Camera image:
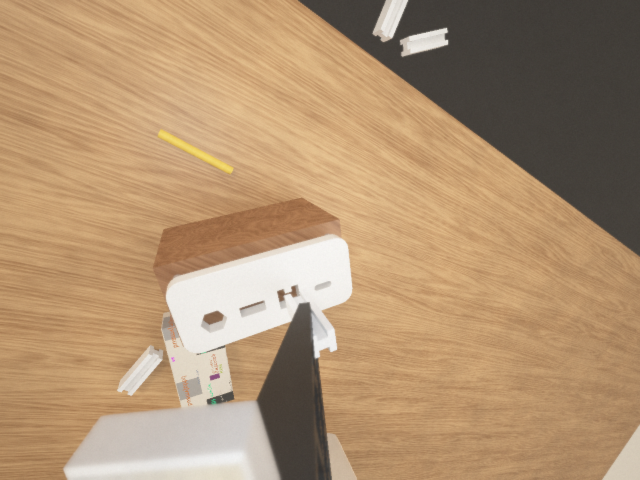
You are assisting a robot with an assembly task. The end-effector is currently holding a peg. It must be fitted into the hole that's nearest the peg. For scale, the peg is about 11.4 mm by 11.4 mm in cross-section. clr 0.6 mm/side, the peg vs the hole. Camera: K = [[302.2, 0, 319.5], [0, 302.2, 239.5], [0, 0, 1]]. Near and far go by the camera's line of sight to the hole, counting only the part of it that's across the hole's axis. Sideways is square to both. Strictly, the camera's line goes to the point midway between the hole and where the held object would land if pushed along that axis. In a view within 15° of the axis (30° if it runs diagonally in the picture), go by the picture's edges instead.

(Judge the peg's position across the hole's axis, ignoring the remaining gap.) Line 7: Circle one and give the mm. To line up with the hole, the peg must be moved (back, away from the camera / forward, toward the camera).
Back, away from the camera, 3 mm
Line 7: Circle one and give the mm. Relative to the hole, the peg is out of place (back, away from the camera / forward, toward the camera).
Forward, toward the camera, 3 mm
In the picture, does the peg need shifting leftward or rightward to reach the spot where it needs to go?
It needs shifting leftward.
